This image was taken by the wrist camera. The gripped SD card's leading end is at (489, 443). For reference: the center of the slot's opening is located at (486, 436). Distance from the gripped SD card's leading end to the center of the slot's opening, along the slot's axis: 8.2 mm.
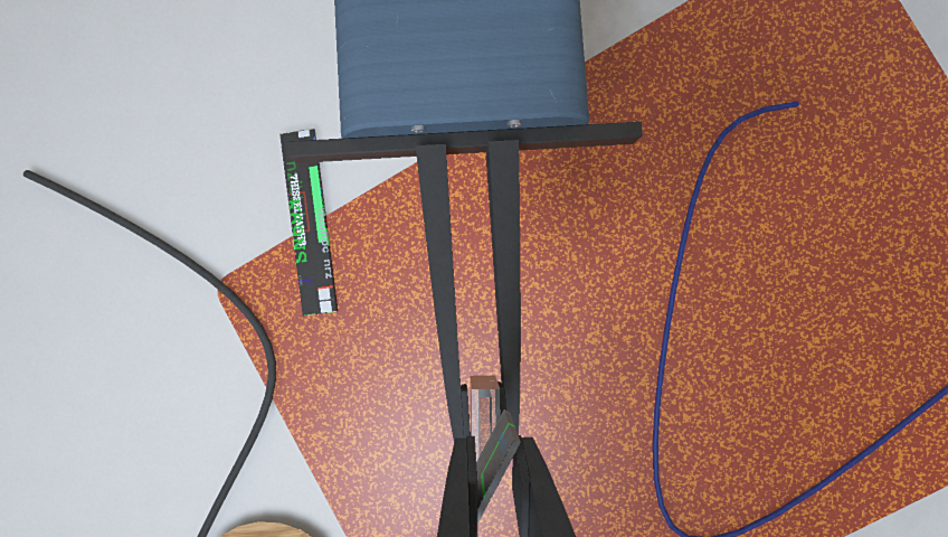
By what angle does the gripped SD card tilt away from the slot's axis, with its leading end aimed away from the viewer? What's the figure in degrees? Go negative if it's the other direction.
0

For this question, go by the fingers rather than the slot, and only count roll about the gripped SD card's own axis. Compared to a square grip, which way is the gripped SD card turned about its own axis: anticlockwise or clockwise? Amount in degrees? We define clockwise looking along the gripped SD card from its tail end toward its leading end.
28 degrees clockwise

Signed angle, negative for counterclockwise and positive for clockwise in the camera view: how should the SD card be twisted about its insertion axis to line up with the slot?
-28°
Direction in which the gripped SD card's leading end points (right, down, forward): [-0.02, 0.01, 1.00]
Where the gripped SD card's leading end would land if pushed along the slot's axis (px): (488, 436)
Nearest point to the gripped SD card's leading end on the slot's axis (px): (487, 443)
